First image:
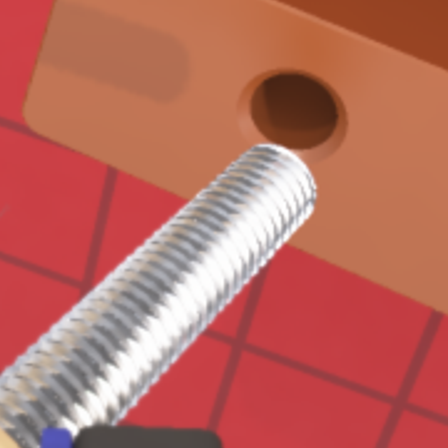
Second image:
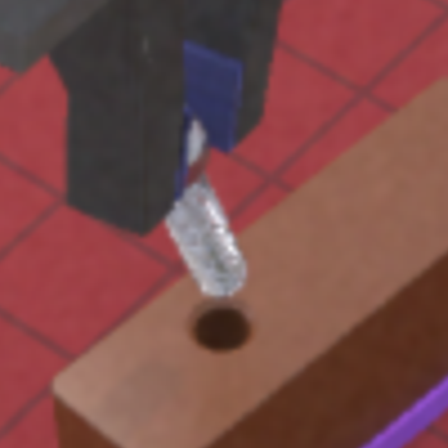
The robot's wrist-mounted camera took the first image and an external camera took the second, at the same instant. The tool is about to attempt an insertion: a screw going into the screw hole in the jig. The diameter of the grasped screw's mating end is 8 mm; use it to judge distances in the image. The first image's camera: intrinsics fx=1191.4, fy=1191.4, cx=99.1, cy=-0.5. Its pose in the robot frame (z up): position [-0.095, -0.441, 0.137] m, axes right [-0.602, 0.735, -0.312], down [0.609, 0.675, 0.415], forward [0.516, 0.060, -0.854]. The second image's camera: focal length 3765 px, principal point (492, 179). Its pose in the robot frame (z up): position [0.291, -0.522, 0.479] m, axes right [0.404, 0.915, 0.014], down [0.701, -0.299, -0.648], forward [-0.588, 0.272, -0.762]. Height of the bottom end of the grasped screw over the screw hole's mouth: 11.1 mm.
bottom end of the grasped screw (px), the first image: (278, 181)
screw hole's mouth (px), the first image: (291, 117)
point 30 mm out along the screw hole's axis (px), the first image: (221, 316)
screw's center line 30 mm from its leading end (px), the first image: (78, 380)
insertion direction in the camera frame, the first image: [0.31, -0.42, 0.85]
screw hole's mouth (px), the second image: (222, 324)
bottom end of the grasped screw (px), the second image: (221, 274)
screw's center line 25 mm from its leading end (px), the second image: (188, 203)
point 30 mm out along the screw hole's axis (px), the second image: (213, 194)
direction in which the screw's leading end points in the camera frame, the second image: [0.12, 0.42, 0.90]
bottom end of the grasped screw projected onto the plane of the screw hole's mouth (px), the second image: (224, 320)
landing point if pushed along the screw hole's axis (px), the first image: (299, 118)
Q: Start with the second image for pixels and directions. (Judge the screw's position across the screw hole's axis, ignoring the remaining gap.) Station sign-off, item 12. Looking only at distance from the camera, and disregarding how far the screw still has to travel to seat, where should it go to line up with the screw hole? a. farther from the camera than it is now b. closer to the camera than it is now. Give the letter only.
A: b
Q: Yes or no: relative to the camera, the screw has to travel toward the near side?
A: Yes
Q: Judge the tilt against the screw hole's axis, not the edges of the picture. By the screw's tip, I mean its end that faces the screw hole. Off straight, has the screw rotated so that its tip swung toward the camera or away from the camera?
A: Away from the camera
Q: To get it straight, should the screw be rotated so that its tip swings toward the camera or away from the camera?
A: Toward the camera
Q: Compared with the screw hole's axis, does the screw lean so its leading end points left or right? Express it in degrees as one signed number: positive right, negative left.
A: 9
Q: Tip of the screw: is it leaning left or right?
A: Right.
